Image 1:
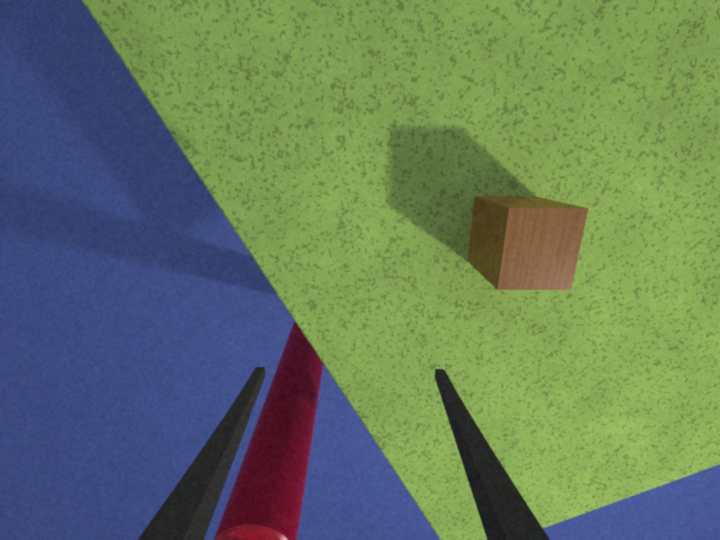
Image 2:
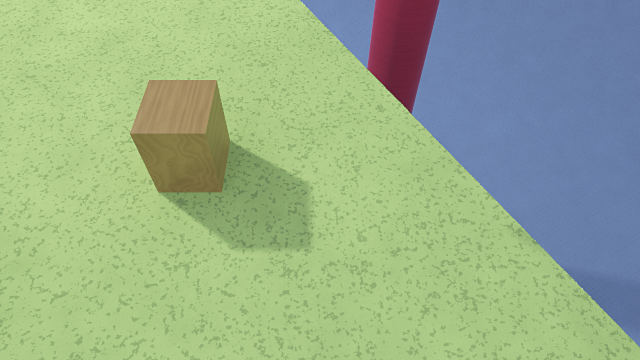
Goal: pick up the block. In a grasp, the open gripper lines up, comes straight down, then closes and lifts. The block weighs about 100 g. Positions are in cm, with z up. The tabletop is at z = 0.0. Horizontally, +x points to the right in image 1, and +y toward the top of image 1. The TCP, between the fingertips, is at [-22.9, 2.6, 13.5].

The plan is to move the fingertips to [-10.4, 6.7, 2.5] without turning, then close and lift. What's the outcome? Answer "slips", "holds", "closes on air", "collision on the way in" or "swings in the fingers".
holds
